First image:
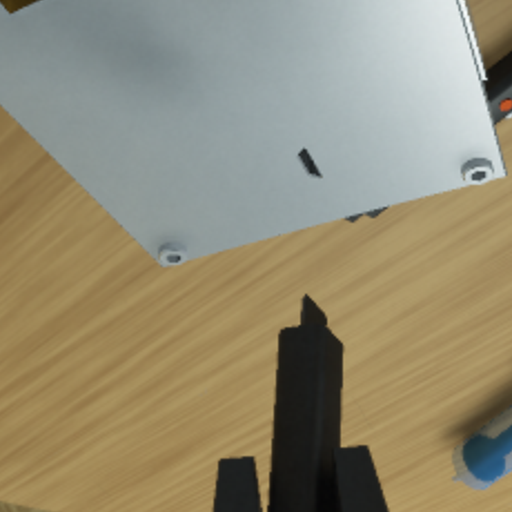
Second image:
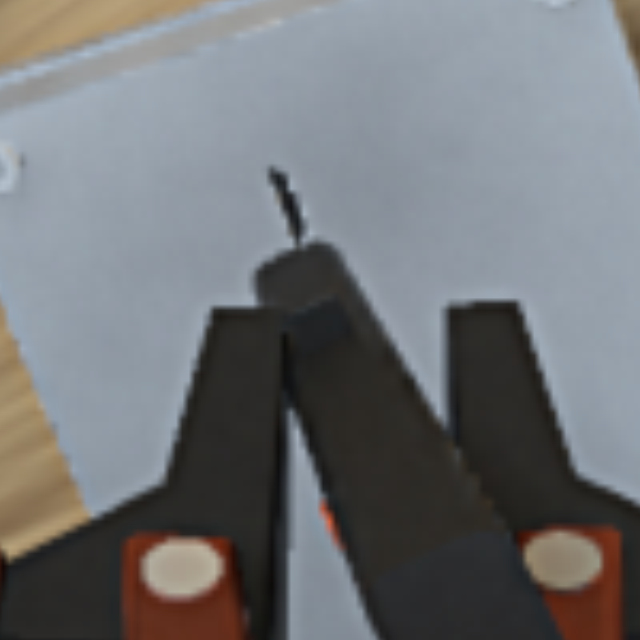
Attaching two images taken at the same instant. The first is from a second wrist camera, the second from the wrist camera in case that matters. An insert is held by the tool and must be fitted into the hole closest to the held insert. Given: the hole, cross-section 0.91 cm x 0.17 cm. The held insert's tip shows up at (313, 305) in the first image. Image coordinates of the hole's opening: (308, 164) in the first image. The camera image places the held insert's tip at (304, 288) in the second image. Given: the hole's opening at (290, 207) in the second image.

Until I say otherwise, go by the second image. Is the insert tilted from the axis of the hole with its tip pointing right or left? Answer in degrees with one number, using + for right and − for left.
-7
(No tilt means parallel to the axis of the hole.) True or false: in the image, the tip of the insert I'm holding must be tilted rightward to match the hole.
True
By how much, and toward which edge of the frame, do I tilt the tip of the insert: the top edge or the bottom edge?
2° toward the top edge
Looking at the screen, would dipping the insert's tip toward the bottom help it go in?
No
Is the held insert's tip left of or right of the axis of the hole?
right
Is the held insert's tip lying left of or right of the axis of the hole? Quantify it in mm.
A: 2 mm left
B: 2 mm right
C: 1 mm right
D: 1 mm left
B
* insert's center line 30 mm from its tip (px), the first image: (304, 481)
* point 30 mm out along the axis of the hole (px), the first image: (324, 306)
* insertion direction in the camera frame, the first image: [-0.05, -0.90, 0.44]
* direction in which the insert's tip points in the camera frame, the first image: [0.07, -0.91, 0.40]
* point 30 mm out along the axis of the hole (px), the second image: (282, 285)
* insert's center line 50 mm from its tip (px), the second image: (395, 482)
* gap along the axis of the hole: 30 mm
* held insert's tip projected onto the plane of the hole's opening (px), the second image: (307, 210)
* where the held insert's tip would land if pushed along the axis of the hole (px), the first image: (298, 164)
